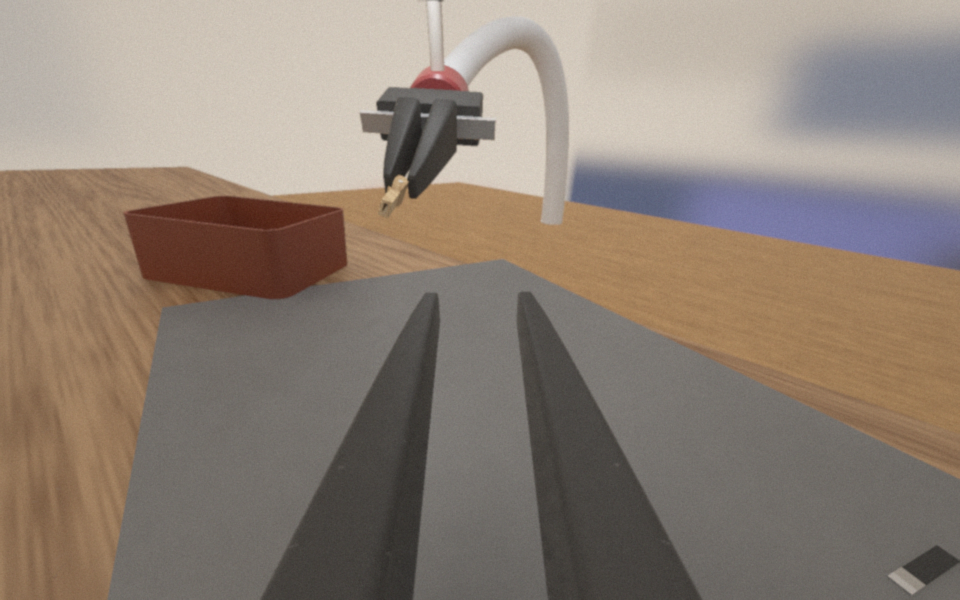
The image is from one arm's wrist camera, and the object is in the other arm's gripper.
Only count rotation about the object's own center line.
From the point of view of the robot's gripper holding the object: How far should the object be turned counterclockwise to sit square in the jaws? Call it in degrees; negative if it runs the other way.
-19.2
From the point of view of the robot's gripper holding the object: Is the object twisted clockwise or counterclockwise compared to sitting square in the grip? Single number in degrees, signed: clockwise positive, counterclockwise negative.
-19.2
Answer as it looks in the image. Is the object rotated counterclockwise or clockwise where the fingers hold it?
clockwise
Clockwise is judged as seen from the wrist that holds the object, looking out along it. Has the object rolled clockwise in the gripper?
no
